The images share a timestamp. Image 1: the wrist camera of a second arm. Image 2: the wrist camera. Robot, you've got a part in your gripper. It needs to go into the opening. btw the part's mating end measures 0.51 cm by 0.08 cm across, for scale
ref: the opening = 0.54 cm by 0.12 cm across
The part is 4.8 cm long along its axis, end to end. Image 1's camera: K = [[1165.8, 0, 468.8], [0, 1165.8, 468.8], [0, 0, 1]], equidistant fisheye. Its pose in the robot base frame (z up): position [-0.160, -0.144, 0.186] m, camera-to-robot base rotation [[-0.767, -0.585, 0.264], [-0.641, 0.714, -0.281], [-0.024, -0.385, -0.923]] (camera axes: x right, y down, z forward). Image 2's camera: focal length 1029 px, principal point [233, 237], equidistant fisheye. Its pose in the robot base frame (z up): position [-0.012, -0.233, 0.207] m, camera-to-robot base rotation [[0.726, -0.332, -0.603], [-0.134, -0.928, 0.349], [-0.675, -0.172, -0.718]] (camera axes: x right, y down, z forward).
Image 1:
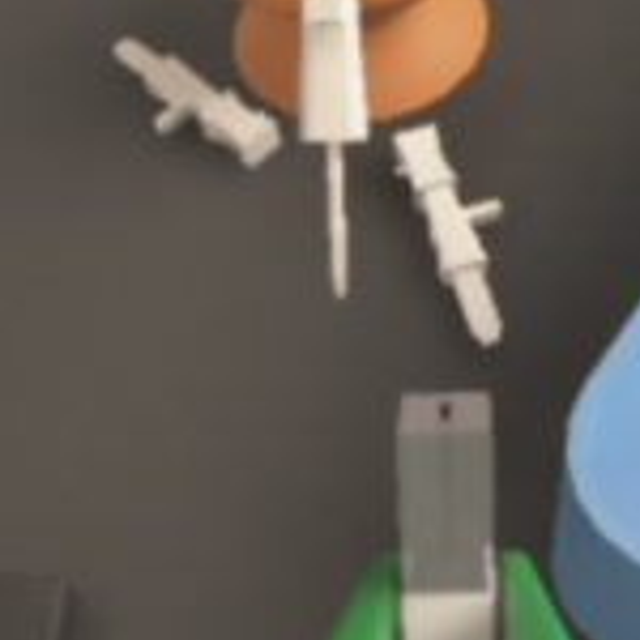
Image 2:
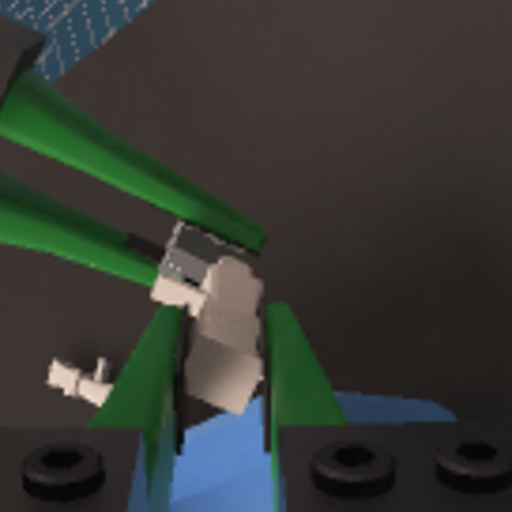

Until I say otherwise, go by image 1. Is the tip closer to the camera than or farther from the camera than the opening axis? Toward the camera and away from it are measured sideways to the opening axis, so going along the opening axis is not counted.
Farther
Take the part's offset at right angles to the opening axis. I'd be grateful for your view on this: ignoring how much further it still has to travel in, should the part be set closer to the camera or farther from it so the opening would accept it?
closer
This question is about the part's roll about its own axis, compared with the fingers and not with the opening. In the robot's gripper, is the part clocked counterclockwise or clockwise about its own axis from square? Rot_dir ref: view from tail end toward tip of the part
Clockwise
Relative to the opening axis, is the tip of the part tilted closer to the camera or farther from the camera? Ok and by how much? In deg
0°
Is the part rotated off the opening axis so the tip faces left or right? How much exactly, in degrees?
0°
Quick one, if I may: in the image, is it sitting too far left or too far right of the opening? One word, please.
left
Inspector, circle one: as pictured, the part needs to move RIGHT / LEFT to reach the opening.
Right
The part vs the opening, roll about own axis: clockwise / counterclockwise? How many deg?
Hard to tell from this view: probably between 11° clockwise and 19° counterclockwise. I'd look again from closer, or from another side.
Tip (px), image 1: [340, 296]
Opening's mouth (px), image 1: [445, 412]
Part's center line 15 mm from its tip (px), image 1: [334, 142]
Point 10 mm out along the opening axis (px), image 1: [442, 310]
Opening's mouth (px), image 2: [196, 285]
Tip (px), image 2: [235, 260]
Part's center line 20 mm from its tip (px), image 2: [230, 299]
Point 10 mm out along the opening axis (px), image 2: [192, 303]
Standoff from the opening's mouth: 11 mm
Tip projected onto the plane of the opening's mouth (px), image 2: [237, 242]
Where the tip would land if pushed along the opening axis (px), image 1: [345, 405]
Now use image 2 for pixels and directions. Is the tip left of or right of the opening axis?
Right
